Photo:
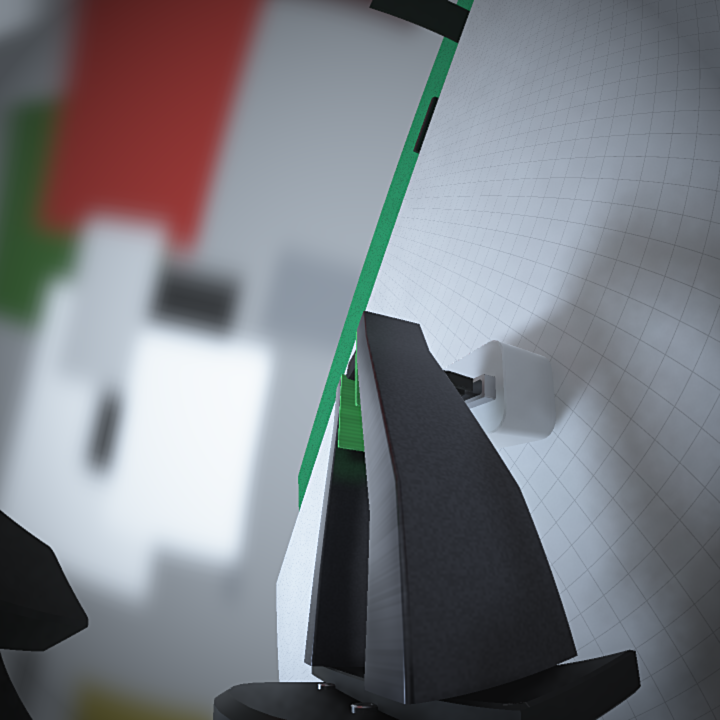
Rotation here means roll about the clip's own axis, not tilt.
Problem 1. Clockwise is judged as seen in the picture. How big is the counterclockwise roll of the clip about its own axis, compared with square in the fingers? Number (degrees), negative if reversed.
-24
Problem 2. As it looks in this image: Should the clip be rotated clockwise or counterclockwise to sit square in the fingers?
counterclockwise
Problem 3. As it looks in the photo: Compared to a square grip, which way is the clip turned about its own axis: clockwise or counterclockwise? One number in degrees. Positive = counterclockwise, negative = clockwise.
-24
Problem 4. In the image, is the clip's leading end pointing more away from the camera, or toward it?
away
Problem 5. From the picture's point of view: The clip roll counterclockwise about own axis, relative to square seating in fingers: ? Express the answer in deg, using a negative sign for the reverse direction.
-24
